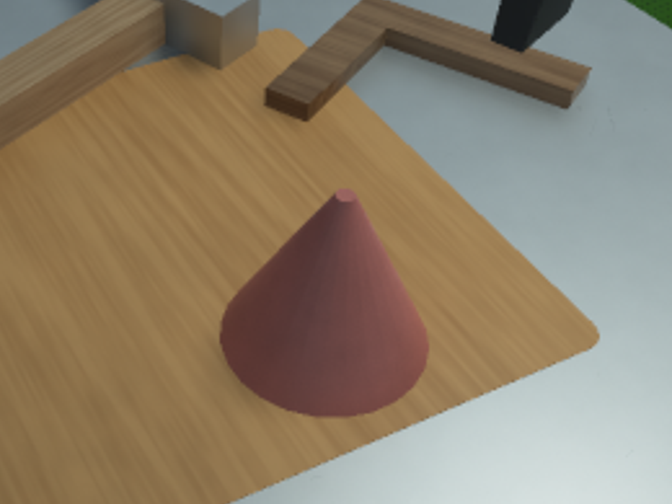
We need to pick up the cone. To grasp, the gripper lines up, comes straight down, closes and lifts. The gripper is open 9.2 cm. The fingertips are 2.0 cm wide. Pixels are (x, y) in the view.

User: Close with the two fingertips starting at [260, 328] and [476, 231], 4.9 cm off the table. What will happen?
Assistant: It slips out as the fingers close.
